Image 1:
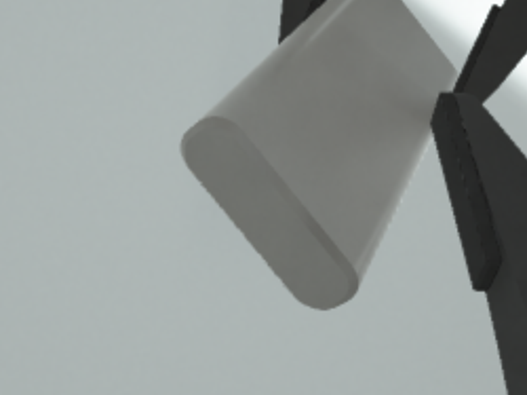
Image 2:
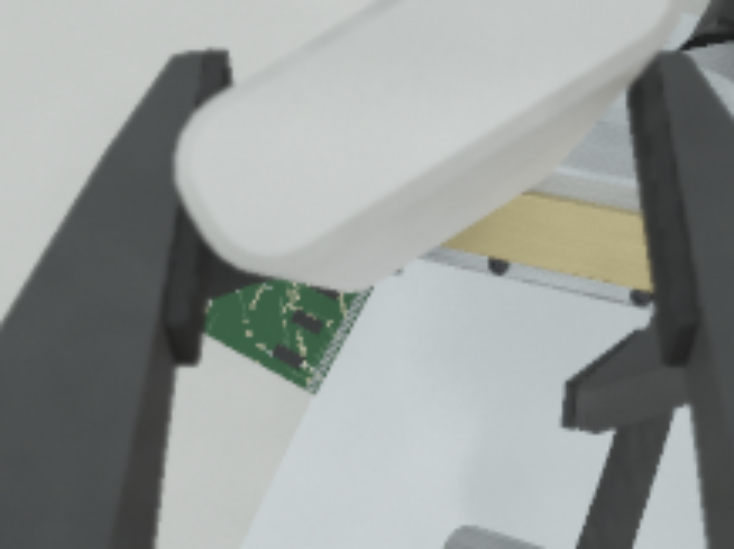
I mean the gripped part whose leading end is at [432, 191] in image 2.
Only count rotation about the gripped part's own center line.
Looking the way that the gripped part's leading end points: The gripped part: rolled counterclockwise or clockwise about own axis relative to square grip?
counterclockwise
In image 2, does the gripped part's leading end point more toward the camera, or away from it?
away
